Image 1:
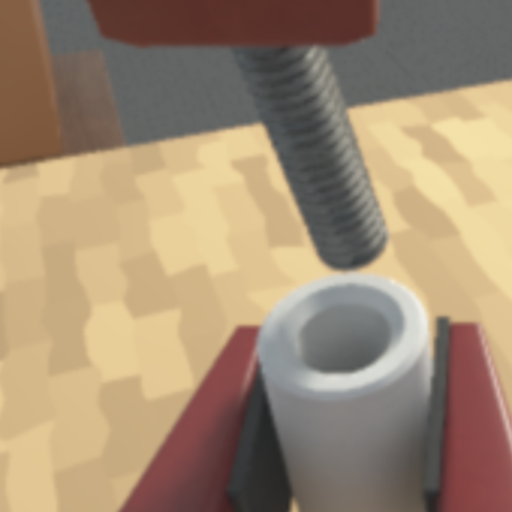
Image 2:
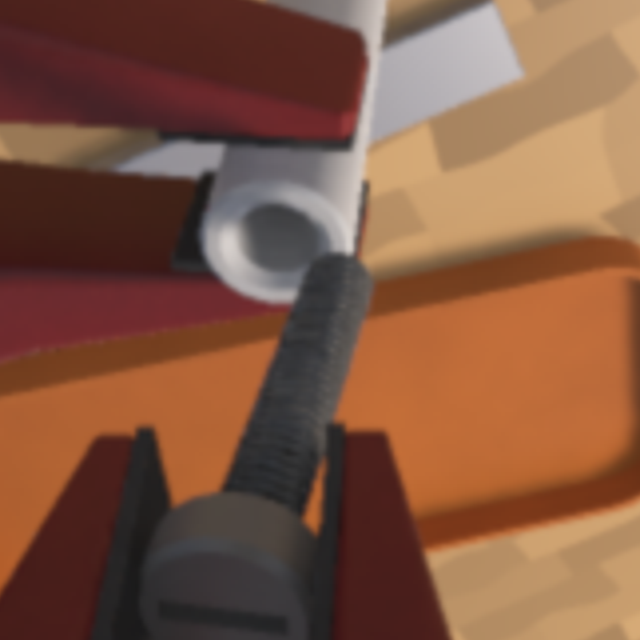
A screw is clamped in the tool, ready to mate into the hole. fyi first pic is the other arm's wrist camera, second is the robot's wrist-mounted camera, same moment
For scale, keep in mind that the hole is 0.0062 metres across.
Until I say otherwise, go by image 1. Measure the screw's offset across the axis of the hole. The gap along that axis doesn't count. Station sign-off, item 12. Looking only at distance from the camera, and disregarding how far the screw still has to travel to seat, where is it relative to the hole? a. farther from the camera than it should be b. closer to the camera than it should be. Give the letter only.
a
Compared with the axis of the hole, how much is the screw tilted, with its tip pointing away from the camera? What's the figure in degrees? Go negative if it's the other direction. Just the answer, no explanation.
3
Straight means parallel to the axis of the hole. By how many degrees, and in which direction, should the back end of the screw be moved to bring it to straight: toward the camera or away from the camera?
3°, away from the camera
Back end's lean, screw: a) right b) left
b
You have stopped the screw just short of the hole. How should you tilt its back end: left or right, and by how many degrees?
Right, 8°
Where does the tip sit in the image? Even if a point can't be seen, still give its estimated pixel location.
(354, 245)
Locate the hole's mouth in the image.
(342, 328)
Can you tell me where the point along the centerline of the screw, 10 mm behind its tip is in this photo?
(311, 134)
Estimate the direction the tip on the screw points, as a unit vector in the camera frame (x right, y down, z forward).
[0.16, 0.73, 0.66]
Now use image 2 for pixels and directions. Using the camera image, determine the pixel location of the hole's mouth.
(276, 247)
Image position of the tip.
(339, 280)
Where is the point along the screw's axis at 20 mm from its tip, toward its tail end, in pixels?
(276, 464)
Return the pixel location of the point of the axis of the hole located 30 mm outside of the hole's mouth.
(204, 592)
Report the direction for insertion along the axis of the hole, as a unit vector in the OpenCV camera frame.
[0.05, -0.59, 0.81]
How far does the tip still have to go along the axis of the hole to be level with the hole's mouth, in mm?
2.8 mm
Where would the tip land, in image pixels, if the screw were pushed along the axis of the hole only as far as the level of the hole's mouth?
(343, 255)
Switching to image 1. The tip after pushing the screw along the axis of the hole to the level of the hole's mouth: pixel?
(358, 275)
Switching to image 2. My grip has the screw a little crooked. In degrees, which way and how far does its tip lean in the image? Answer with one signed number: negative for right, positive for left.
-6°
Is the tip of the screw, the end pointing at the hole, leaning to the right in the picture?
Yes
